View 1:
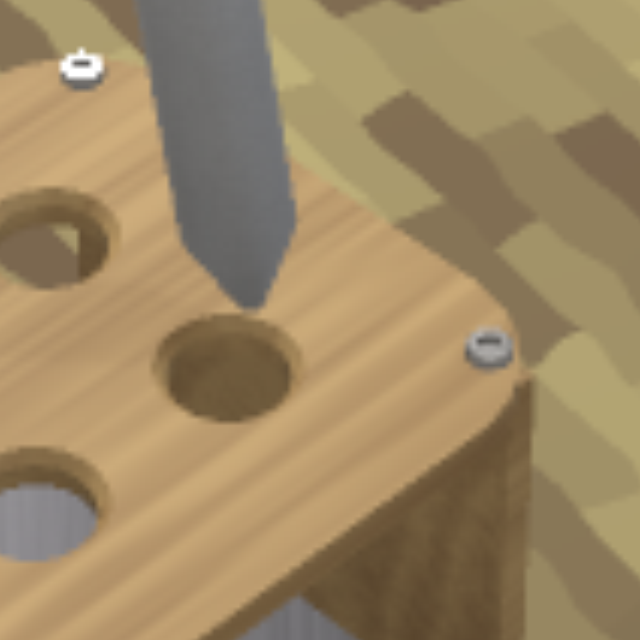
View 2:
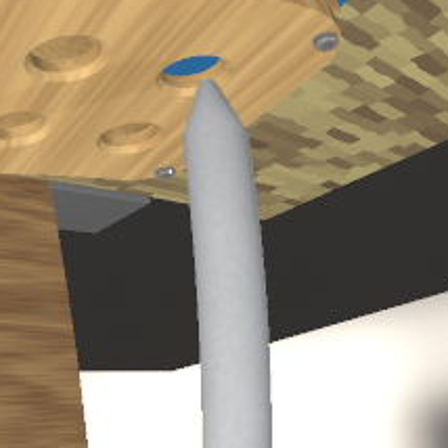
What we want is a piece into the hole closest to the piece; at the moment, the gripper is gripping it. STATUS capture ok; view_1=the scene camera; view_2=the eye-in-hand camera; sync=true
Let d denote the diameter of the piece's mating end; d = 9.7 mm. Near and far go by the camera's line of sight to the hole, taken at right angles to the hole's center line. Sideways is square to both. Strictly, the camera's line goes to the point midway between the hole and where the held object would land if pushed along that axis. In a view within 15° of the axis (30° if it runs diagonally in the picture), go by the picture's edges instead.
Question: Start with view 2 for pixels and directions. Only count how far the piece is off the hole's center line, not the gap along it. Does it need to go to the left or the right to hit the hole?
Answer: left
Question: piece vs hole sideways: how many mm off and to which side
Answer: 1.6 mm, right
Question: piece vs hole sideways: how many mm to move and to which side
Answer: 1.6 mm, left
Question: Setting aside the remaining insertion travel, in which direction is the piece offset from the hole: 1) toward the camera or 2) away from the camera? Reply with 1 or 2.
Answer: 1
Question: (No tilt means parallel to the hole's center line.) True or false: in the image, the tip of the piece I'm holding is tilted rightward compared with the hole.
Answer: True
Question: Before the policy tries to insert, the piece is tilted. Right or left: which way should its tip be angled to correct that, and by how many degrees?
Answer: Left, 7 degrees
